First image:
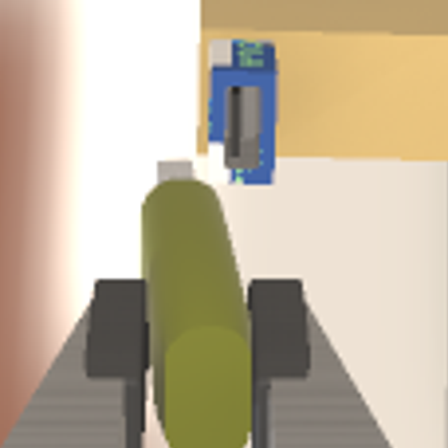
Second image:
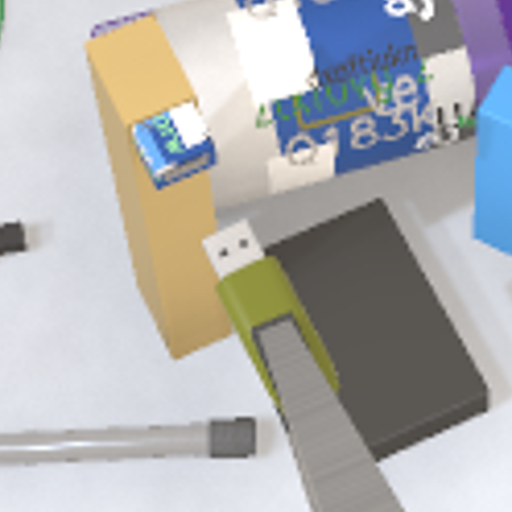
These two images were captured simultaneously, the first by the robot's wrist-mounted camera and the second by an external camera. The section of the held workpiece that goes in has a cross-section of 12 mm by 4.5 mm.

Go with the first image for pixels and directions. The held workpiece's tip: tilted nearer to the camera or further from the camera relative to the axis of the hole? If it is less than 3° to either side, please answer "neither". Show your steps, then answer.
Tip at [174, 203]
30 mm back along its center line: [193, 312]
If it were straight, that would be at [168, 317]
The difference has a component of 4.3 px nearer to the camera
At about 8.53 px/mm, that's 4.3 / 8.53 = 0.5 mm
Its tail end leans asin(0.5 / 30) = 1° that way, so its tip points further from the camera
Answer: neither
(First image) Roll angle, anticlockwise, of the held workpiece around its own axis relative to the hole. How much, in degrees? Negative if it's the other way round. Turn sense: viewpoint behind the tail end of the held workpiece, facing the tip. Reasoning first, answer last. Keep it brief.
Across its tip, its midline runs from [156, 204] to [191, 203]
Matched to the hole, that would run from [156, 203] to [191, 203]
So it's rolled about 2° anticlockwise
Answer: 2
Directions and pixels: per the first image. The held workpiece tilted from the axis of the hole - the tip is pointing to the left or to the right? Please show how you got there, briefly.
Tip at [174, 203]
30 mm back along its center line: [193, 312]
If it were straight, that would be at [168, 317]
The difference has a component of 24.6 px to the right
At about 9.21 px/mm, that's 24.6 / 9.21 = 2.7 mm
Its tail end leans asin(2.7 / 30) = 5° that way, so its tip points to the left
Answer: left
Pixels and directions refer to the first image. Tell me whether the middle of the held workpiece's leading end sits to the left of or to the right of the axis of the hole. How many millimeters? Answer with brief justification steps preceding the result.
Tip at [174, 203], hole at [242, 128]
Gap along the axis ≈ 26.3 mm
Pushed straight in, it lands at [177, 129]
Its miss has a component of 65.1 px to the left
Scale that way ≈ 6.93 px/mm
Offset = 65.1 / 6.93 = 9.4 mm
Answer: left, 9.4 mm
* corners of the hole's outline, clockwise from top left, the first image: [226, 85], [262, 86], [258, 169], [223, 168]
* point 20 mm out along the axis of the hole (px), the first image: [246, 183]
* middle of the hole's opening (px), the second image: [186, 167]
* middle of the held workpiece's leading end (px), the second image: [224, 232]
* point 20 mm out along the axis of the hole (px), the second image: [218, 229]
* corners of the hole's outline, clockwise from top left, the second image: [162, 172], [207, 152], [209, 163], [164, 182]
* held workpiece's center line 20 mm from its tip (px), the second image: [260, 301]
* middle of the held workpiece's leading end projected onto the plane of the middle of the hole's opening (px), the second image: [181, 149]
